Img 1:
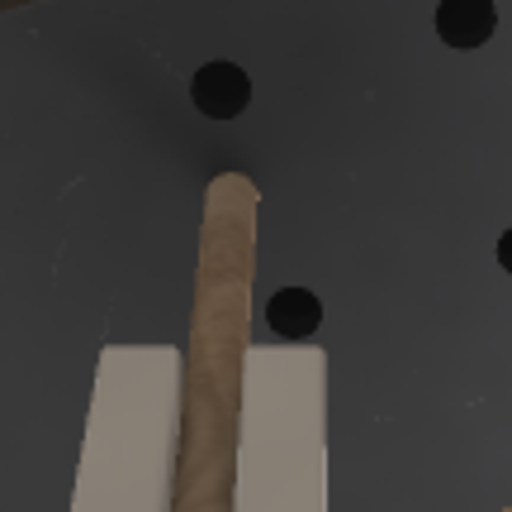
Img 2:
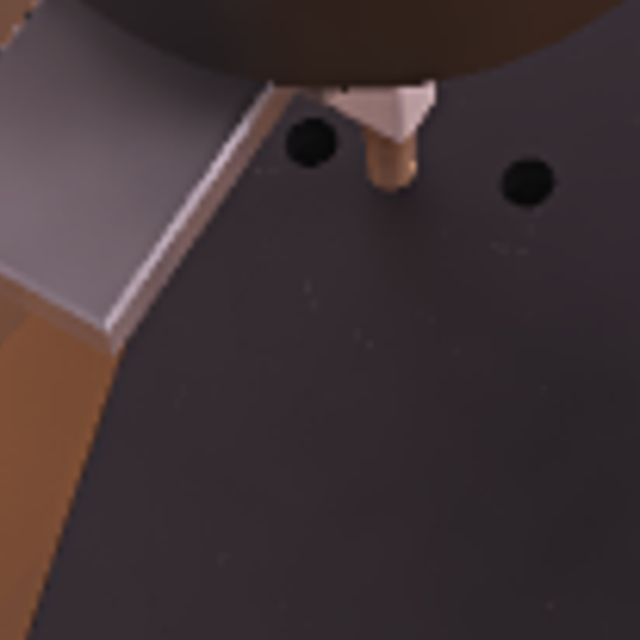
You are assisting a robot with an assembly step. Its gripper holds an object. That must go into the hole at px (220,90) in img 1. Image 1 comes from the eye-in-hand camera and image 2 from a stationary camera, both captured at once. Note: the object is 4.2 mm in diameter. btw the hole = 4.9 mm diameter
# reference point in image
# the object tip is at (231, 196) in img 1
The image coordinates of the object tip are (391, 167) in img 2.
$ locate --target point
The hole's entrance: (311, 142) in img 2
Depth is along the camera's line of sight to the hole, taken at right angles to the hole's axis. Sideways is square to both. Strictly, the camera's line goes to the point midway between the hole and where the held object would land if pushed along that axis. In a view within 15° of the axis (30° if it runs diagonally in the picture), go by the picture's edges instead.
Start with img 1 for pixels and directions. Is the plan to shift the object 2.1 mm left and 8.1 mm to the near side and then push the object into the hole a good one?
Not yet. Swing the object's back end 6.8° to the near side, pivoting on its tip. Then make that move, and slide it straight in.

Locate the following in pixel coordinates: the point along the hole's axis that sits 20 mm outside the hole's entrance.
(205, 177)

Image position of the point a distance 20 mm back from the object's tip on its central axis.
(220, 327)

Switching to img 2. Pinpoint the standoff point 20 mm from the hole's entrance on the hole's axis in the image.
(275, 40)

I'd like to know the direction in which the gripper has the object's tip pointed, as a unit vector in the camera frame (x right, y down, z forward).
[-0.06, 0.47, 0.88]

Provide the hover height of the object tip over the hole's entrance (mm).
1.5

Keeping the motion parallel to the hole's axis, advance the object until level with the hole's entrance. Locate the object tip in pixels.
(394, 175)

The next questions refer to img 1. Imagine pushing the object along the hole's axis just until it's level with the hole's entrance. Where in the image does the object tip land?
(232, 189)

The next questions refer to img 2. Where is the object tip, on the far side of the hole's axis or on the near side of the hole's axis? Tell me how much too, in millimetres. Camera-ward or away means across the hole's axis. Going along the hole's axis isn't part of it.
5.8 mm to the near side
